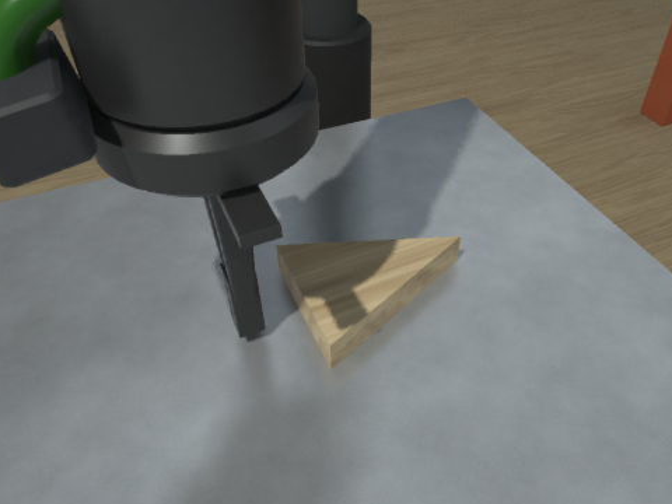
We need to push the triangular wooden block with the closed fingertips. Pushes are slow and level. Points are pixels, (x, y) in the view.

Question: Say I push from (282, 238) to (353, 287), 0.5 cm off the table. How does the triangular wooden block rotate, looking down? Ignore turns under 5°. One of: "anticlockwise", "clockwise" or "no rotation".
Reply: anticlockwise
